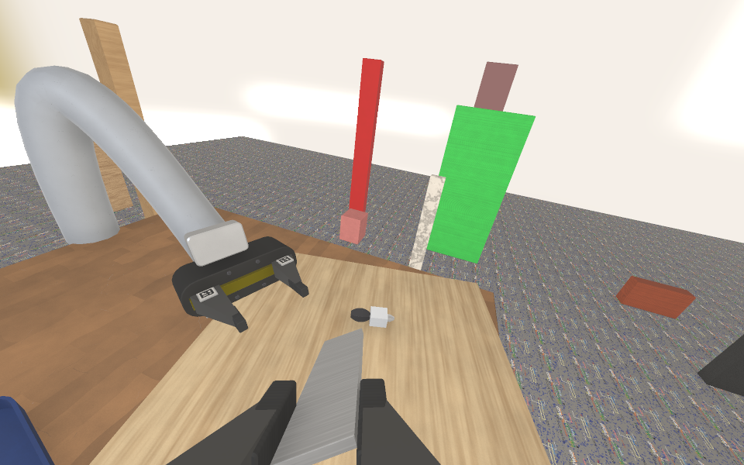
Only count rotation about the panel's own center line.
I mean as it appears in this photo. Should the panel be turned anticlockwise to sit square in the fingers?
no
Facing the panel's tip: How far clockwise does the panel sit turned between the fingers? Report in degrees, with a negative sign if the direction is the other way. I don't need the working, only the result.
18
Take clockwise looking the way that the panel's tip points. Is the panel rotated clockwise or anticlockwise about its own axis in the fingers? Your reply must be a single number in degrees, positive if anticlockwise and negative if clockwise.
18
